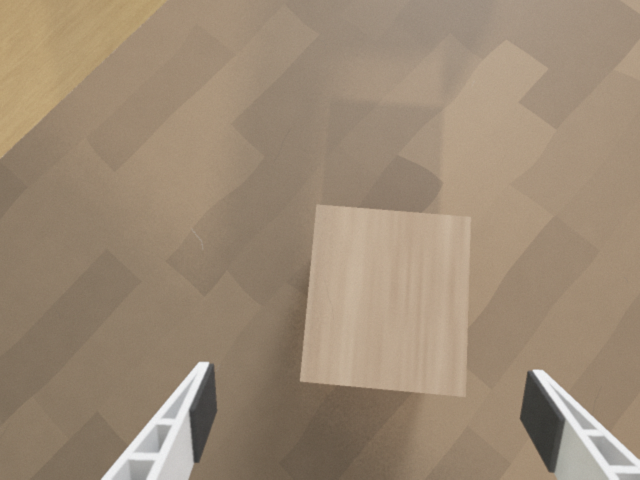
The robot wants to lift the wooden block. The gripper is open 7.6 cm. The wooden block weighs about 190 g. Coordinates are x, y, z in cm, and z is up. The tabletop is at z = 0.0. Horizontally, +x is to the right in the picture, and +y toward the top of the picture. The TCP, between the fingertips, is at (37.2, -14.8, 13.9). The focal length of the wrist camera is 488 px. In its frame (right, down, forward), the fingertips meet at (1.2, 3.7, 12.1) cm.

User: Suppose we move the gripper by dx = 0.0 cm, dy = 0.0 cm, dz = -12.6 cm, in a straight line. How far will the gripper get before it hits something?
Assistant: About 6.3 cm

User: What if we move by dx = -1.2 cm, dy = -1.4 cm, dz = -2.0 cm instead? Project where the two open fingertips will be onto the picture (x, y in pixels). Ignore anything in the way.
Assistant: (187, 431) and (456, 438)

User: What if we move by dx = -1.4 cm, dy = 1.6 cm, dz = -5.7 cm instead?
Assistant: (216, 327) and (421, 331)

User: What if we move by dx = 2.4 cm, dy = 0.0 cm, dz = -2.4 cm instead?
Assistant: (316, 379) and (574, 385)

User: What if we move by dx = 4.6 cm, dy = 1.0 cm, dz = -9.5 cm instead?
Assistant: (368, 343) and (541, 346)

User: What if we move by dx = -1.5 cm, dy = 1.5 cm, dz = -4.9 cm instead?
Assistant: (207, 331) and (423, 335)

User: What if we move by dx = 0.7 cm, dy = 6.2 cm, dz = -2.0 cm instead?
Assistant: (262, 176) and (505, 179)

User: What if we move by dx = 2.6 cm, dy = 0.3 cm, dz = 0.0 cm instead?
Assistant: (321, 374) and (629, 381)
